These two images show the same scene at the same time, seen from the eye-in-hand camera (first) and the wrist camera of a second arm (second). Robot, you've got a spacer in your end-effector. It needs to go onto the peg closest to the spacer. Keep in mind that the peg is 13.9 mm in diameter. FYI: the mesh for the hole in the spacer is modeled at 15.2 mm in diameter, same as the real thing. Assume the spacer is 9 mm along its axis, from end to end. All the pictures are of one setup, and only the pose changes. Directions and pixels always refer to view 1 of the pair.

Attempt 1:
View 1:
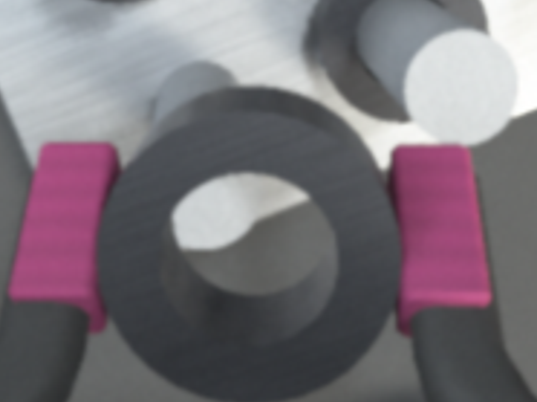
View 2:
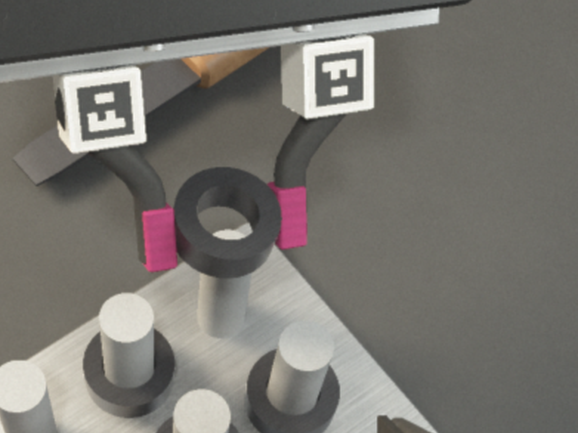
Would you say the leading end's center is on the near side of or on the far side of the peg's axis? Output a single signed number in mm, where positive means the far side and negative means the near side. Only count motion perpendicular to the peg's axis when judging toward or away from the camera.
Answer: -4.5
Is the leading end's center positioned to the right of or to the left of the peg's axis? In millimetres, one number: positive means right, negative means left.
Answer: 4.9
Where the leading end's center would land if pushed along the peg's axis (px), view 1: (241, 149)

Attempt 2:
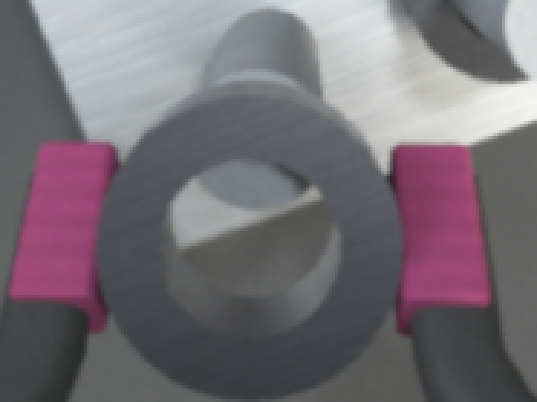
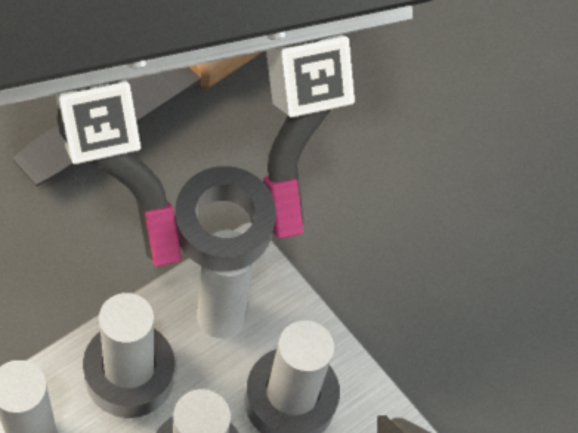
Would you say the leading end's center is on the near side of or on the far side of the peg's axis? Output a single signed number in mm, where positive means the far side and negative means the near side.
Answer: 6.4
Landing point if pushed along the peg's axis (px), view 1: (254, 205)

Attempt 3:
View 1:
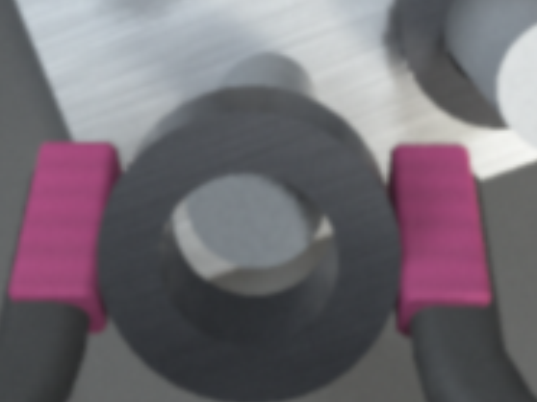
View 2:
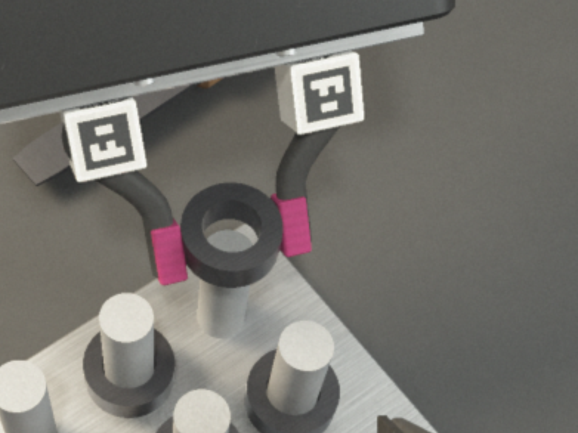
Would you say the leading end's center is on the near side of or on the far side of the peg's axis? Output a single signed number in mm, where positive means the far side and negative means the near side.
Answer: 0.0
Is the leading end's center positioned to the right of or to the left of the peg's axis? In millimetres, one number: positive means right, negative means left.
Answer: 0.0
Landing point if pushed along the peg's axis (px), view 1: (255, 200)

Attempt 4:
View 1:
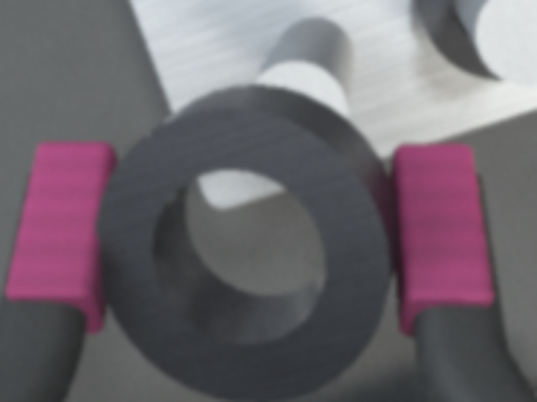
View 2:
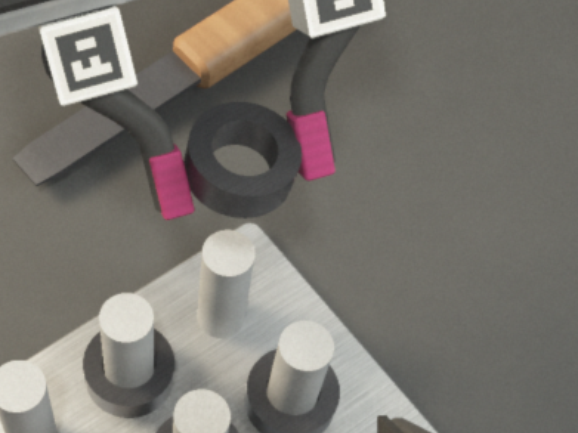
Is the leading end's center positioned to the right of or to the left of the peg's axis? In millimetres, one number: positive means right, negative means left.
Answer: 0.1
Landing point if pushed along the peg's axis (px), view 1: (297, 112)

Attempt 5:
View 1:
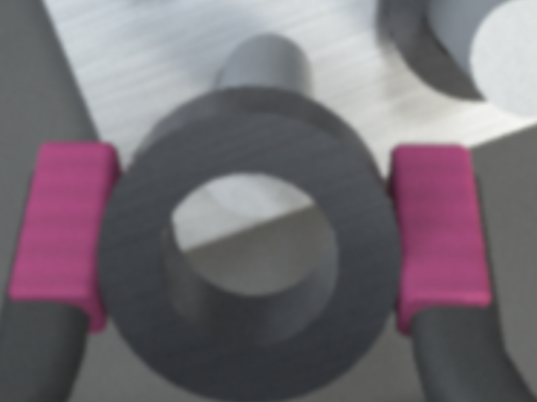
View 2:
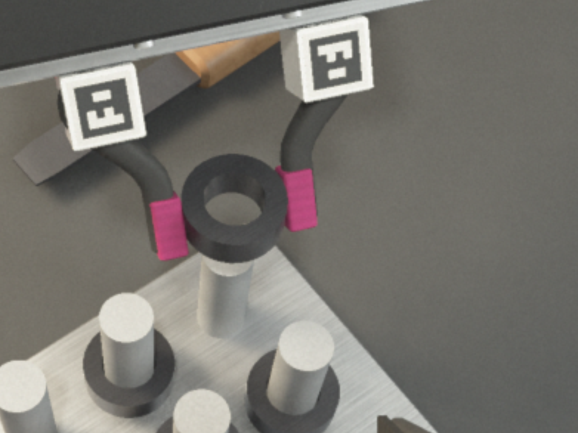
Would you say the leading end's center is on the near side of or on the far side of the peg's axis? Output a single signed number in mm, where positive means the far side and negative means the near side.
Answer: 0.1
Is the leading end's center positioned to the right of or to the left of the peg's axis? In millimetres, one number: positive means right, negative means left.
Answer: 0.1
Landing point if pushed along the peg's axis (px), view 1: (260, 159)
